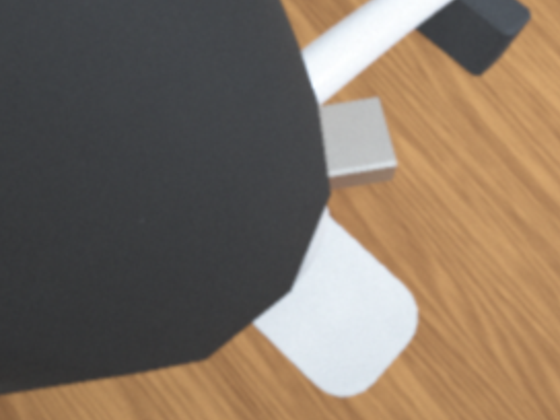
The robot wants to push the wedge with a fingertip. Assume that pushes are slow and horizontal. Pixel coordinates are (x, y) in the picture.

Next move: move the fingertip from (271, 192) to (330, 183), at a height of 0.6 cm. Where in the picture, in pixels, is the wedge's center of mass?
(344, 151)

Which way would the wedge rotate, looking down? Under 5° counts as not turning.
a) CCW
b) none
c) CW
a
